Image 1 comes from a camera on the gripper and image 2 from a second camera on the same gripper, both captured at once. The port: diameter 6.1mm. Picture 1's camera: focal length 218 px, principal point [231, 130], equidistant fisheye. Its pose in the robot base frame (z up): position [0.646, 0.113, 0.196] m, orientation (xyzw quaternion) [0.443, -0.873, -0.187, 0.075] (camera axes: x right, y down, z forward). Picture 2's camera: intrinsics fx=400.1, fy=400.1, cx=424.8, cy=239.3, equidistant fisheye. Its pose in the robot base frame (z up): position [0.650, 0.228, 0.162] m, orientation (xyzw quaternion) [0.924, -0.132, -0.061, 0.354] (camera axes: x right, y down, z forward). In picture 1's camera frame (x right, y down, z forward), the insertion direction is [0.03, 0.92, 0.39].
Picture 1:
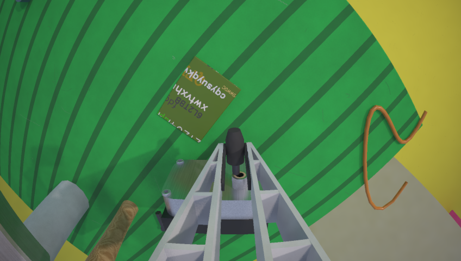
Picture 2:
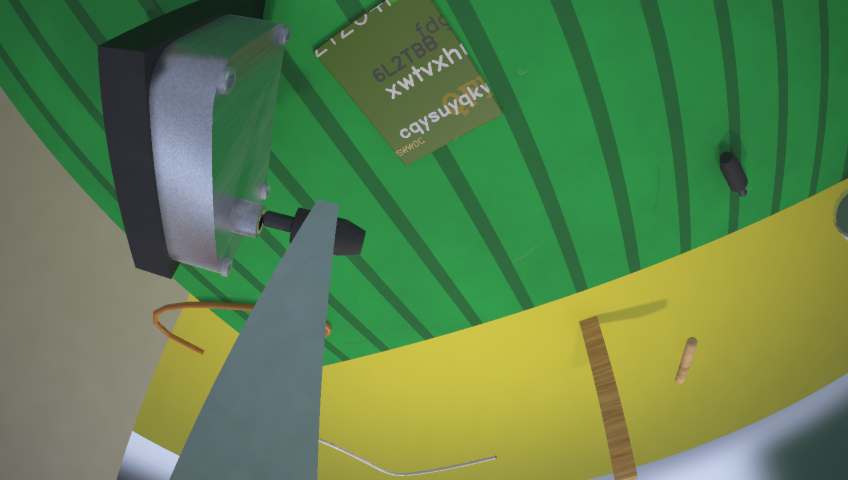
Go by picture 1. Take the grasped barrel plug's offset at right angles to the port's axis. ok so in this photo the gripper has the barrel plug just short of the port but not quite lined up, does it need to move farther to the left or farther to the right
farther to the right
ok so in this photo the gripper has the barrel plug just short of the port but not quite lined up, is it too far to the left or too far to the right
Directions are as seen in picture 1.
too far to the left
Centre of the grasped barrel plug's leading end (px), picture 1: [236, 173]
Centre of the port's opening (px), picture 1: [239, 174]
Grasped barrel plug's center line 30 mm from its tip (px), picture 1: [234, 136]
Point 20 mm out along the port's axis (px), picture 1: [239, 150]
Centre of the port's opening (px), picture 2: [260, 221]
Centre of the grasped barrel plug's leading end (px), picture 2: [264, 217]
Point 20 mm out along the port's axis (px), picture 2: [316, 236]
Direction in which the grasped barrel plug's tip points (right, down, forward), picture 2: [-0.95, -0.24, -0.18]
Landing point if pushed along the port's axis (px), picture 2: [260, 216]
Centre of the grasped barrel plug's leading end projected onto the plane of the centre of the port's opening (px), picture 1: [236, 175]
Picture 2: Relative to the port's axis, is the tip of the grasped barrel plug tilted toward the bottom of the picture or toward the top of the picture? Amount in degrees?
0 degrees
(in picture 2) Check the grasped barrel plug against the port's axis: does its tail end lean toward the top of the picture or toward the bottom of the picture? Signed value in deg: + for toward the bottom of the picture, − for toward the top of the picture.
0
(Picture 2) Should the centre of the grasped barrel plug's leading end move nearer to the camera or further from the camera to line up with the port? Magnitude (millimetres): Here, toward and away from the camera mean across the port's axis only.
Further, 2 mm
